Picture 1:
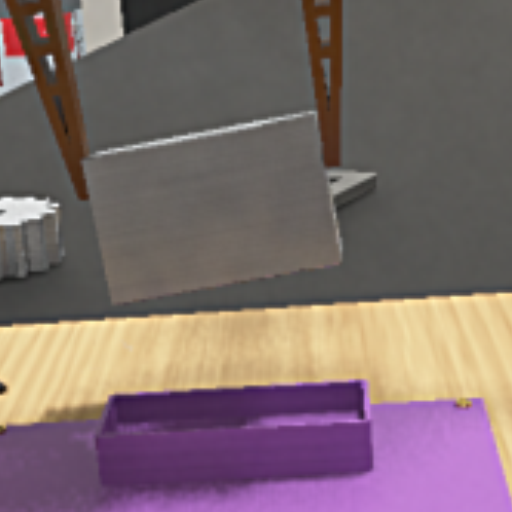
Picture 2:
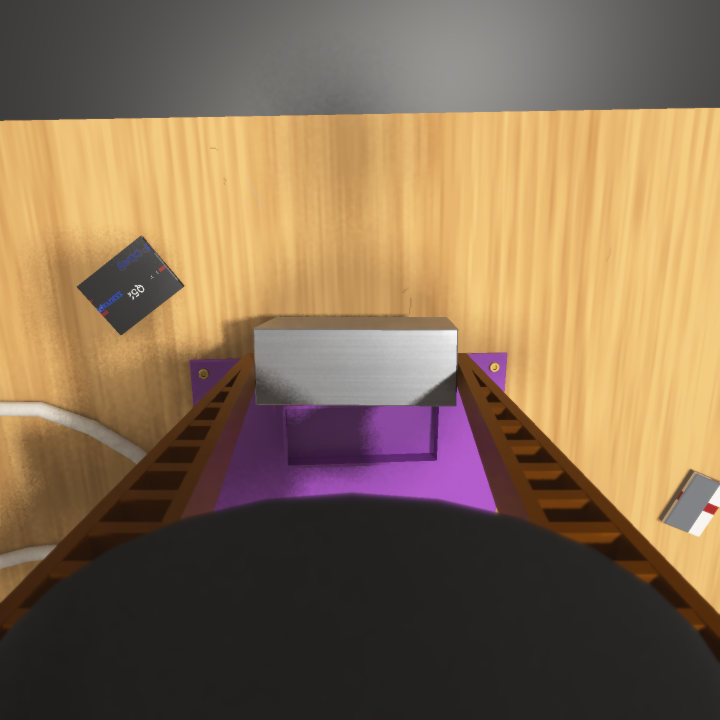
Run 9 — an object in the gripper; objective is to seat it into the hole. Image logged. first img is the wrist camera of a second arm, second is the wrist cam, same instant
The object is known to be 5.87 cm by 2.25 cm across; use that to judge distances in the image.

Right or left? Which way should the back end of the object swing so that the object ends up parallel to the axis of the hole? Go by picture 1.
Right

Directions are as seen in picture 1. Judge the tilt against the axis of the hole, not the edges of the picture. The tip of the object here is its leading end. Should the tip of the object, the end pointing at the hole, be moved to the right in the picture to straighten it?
No

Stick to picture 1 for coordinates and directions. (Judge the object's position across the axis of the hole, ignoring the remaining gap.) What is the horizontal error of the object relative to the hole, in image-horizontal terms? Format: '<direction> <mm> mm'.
right 2 mm

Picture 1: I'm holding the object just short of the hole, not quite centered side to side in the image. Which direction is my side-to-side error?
Rightward.

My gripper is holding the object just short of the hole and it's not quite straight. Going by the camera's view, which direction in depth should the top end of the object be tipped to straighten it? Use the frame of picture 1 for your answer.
Toward the camera

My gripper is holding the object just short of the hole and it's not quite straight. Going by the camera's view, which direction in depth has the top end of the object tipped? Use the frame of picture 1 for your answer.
Away from the camera

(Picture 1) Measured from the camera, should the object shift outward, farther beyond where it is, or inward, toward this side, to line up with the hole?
Inward

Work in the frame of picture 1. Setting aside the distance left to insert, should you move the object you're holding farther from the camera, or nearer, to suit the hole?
Nearer

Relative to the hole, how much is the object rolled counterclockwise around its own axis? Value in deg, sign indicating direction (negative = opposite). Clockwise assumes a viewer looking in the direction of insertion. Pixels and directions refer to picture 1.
0
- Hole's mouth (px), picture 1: (234, 407)
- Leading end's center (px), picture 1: (230, 278)
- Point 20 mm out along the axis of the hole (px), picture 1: (227, 326)
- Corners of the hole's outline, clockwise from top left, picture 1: (114, 395), (362, 381), (365, 419), (99, 434)
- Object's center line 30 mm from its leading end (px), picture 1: (207, 163)
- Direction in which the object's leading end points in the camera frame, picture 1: [0.19, 0.97, 0.15]
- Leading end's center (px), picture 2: (361, 349)
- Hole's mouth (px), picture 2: (362, 435)
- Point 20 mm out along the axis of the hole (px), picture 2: (367, 457)
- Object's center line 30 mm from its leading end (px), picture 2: (356, 363)
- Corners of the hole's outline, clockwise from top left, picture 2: (285, 409), (439, 405), (436, 460), (287, 465)
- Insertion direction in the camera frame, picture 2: [-0.07, -0.30, 0.95]
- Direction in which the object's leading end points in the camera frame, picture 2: [0.05, -0.17, 0.98]
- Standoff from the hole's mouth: 19 mm
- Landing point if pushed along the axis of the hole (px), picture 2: (357, 335)
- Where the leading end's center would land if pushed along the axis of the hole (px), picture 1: (236, 348)

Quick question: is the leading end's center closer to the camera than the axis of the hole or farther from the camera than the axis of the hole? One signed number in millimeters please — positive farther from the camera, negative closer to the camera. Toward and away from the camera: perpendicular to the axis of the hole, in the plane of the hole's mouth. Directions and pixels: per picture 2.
-41
